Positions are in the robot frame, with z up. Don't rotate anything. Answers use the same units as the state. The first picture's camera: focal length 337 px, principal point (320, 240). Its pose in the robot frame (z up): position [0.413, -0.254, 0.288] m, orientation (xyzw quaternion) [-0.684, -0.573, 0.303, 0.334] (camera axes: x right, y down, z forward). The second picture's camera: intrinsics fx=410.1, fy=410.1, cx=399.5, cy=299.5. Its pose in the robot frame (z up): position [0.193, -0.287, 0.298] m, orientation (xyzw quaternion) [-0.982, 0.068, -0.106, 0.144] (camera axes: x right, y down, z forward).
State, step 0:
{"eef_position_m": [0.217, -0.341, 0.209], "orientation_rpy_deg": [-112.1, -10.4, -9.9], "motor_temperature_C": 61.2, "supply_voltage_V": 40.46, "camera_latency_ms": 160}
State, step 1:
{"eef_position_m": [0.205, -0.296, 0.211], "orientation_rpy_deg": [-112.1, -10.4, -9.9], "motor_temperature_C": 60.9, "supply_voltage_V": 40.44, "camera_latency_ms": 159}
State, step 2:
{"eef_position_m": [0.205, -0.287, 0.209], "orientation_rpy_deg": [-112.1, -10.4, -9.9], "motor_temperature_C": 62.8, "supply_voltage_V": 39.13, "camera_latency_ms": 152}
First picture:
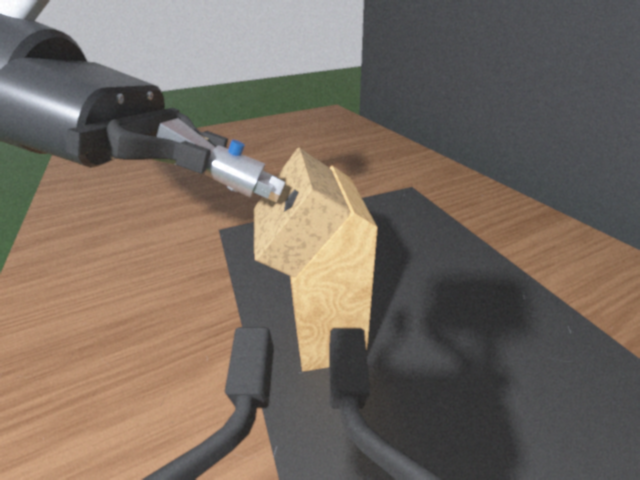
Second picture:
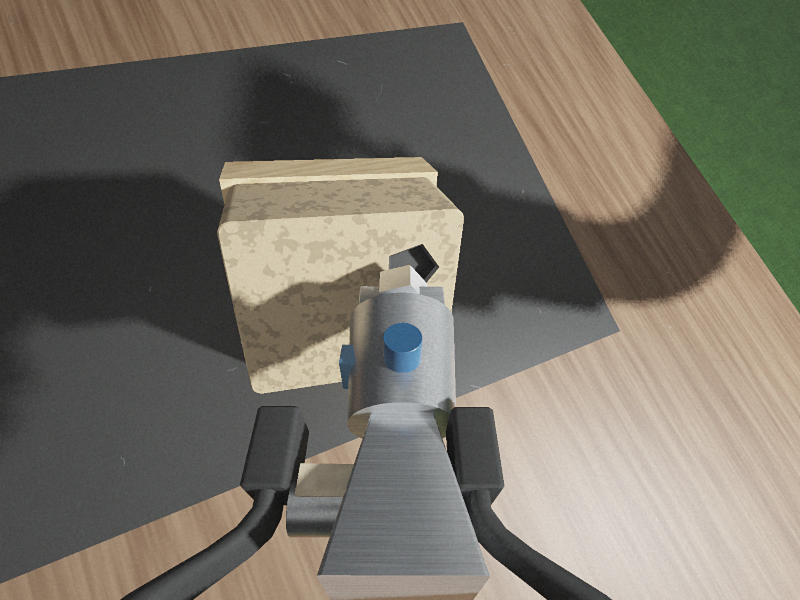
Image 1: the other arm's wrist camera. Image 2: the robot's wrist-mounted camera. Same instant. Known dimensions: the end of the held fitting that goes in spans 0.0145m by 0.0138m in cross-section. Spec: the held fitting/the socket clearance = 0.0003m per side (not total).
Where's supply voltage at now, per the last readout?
39.13 V
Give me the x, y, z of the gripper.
[0.205, -0.287, 0.209]
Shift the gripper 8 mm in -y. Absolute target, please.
[0.205, -0.295, 0.209]
